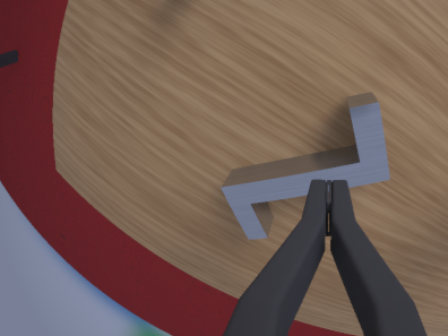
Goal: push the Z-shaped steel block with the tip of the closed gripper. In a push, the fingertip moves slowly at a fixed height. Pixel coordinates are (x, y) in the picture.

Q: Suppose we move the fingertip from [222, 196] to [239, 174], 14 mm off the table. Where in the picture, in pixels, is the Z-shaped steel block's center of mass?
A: [302, 174]

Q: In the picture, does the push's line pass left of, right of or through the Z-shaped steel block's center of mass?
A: Left of it

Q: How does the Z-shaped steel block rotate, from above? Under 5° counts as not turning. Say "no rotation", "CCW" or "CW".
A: CW
